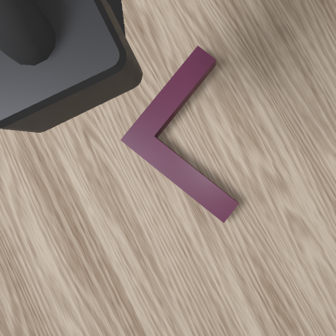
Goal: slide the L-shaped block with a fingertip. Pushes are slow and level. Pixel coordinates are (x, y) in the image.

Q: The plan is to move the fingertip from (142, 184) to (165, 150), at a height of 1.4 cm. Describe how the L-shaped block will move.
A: It slides along with almost no turn.
